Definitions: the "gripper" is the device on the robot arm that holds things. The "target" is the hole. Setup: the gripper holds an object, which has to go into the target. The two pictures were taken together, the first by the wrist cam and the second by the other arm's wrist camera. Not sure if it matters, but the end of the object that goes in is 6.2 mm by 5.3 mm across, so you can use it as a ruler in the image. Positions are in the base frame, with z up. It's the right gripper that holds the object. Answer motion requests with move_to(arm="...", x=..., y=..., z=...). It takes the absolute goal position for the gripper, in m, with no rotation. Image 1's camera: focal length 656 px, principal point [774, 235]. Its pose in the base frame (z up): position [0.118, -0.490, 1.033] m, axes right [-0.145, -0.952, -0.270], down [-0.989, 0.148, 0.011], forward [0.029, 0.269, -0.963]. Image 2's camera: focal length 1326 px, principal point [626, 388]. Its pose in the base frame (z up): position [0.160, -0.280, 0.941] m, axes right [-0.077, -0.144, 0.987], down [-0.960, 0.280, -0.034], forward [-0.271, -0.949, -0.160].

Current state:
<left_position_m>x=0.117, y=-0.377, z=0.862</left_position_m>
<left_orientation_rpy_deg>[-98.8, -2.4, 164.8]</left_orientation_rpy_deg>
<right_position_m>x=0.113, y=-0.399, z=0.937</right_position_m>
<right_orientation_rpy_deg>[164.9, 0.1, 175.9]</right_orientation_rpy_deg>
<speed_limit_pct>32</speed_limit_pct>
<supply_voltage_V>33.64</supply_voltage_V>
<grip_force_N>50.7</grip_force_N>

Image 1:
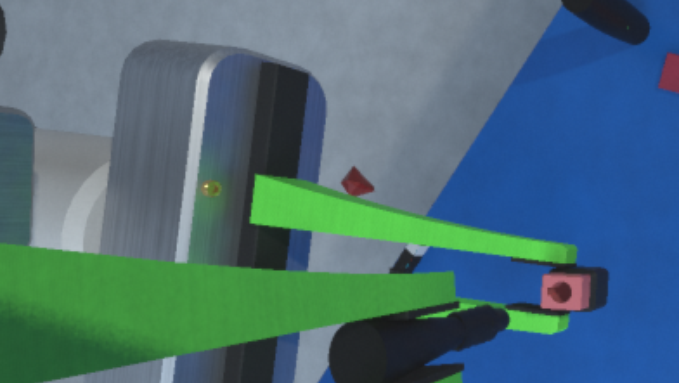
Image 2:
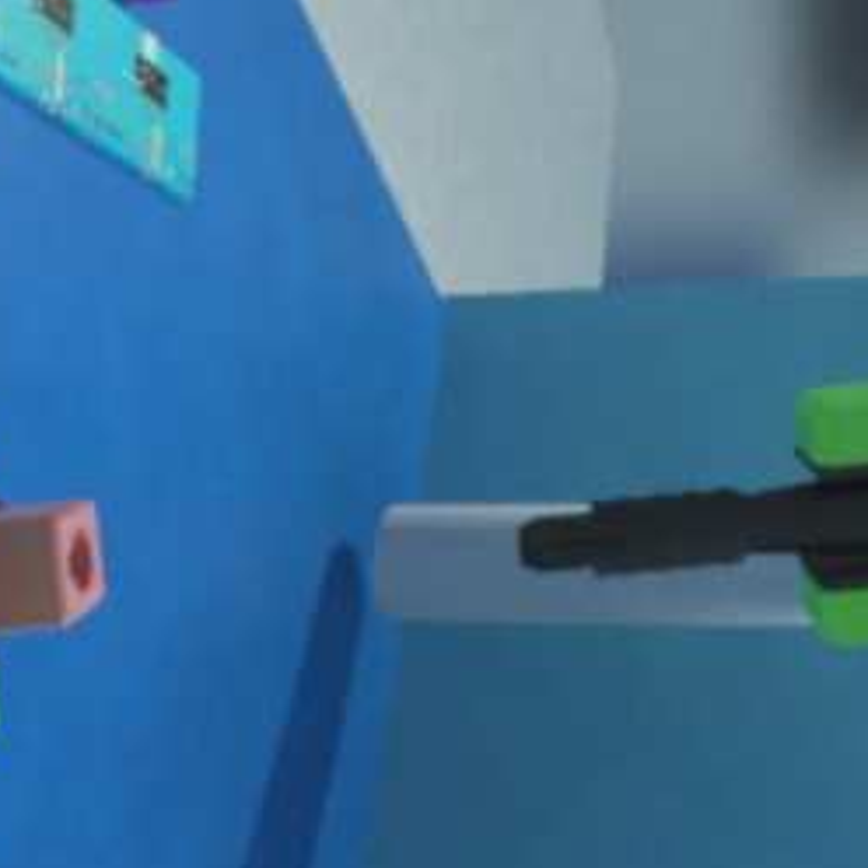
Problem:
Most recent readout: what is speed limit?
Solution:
32%

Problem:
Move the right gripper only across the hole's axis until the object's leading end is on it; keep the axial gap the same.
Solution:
move_to(arm="right", x=0.116, y=-0.399, z=0.937)

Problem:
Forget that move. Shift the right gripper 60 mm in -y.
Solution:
move_to(arm="right", x=0.113, y=-0.459, z=0.937)
